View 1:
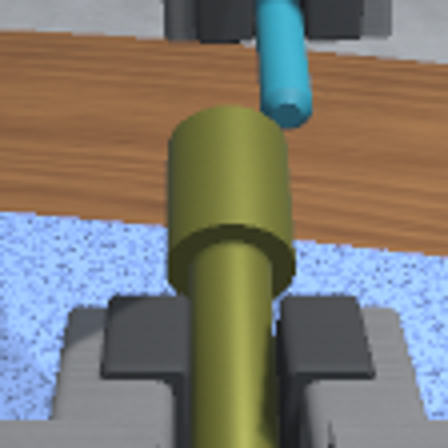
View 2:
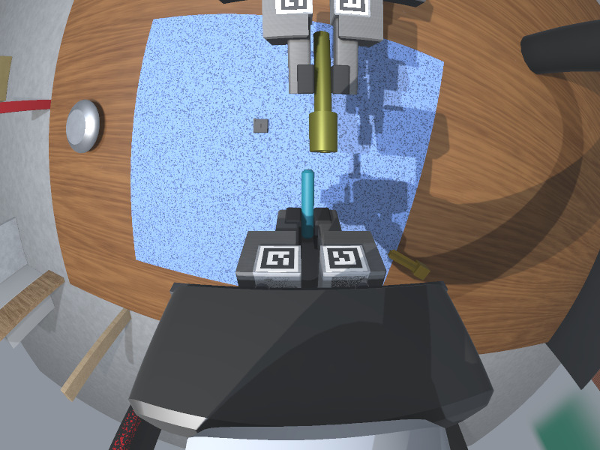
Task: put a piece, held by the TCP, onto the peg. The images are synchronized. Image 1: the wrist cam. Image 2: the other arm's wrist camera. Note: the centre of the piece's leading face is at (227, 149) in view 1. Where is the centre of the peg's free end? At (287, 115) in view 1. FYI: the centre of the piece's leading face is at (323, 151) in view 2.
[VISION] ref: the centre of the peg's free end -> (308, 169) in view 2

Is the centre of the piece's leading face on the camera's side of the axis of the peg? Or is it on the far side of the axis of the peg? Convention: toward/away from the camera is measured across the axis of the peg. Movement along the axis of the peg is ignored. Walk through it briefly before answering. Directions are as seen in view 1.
View 1: leading end at (227, 149), peg at (287, 115)
View 2: leading end at (323, 151), peg at (308, 169)
Let g be the gap along the axis, d the offset away from view 1's camera, and s the offset to the right in view 1
s ≈ -7.8 mm
In view 1 it looks 3.6 mm out along the axis: 0.57 g + 0.82 d + 0.03 s = 3.6
In view 2 it looks 9.4 mm out along the axis: 1.0 g + 0.1 d - 0.01 s = 9.4
Solving: g = 9.5 mm, d = -1.9 mm
Answer: Camera's side
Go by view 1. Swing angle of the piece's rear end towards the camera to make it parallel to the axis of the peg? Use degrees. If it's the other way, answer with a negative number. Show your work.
Leading end at (227, 149)
30 mm back along its center line: (232, 338)
If it were straight, that would be at (231, 317)
The difference has a component of 22.2 px away from the camera
At about 6.85 px/mm, that's 22.2 / 6.85 = 3.2 mm
Its rear end leans asin(3.2 / 30) = 6° that way, so its leading end points towards the camera
Answer: 6
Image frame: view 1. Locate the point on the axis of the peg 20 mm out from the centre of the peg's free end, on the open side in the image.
(296, 212)
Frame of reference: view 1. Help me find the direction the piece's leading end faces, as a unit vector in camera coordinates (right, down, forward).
[0.02, -0.79, 0.61]
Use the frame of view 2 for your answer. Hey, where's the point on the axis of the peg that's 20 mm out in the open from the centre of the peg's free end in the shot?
(308, 131)
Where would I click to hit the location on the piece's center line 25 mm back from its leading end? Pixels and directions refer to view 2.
(323, 105)
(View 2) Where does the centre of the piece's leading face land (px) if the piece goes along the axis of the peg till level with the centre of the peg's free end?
(323, 170)
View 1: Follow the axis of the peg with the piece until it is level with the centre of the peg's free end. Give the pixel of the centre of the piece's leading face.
(226, 105)
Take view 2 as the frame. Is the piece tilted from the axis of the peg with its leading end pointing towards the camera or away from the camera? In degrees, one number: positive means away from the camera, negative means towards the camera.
-6
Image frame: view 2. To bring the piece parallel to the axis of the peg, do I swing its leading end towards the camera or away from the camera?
Away
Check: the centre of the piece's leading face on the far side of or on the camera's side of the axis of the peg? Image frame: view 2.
Camera's side
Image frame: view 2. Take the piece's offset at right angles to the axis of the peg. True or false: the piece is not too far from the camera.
True
